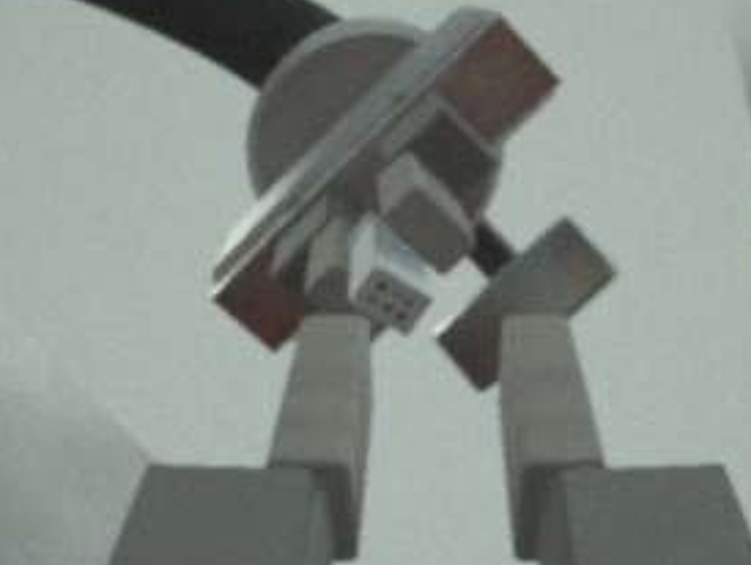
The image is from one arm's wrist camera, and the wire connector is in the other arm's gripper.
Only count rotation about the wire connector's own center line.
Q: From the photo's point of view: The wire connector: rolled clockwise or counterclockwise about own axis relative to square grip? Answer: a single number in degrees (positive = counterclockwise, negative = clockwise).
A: +12
